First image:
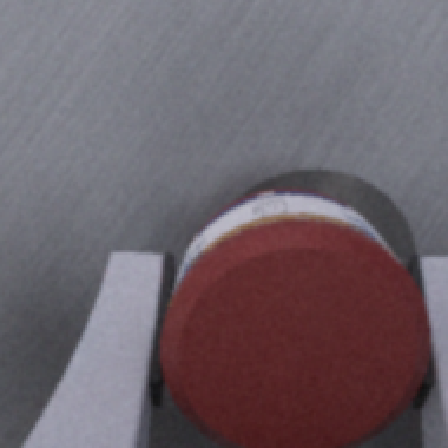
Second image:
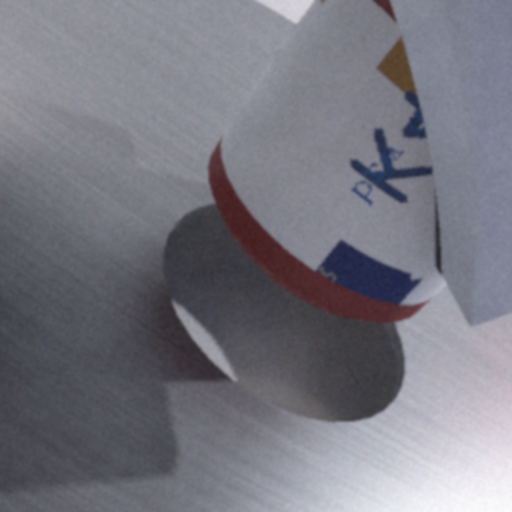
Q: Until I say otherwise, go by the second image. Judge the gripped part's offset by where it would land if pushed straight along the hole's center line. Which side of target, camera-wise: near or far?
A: Far.
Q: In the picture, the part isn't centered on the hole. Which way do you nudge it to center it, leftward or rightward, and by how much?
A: Rightward, 3 mm
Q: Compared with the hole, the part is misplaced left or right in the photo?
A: Left
